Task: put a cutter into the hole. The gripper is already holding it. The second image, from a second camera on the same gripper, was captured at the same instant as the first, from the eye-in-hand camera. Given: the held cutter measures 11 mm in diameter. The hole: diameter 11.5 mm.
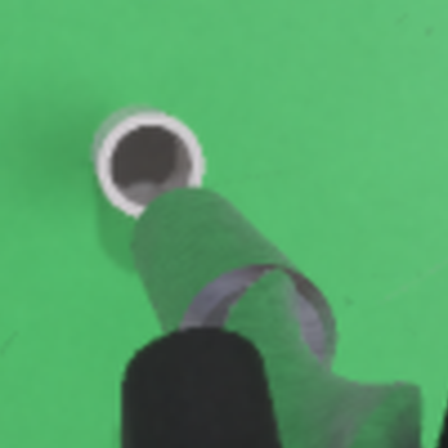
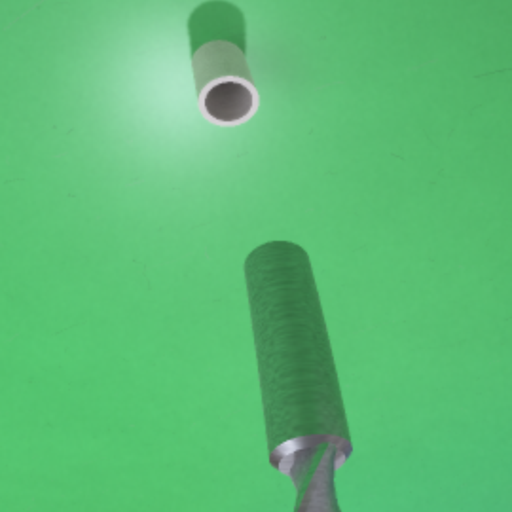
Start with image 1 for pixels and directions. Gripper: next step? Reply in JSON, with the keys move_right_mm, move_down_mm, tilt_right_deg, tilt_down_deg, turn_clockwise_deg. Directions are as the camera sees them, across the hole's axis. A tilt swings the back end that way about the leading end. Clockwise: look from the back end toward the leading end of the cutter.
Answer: {"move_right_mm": 1.2, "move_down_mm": -1.7, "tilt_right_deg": -1, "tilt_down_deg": -2, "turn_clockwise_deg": 0}
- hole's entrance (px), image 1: (151, 166)
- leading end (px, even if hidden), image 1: (187, 242)
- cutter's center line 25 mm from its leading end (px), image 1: (230, 304)
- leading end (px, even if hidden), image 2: (275, 261)
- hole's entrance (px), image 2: (228, 101)
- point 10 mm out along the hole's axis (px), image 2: (233, 121)
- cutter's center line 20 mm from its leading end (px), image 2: (294, 354)
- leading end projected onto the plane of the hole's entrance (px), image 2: (234, 96)
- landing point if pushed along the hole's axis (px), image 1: (142, 178)

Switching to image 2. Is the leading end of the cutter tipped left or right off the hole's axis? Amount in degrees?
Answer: 0.7 deg right
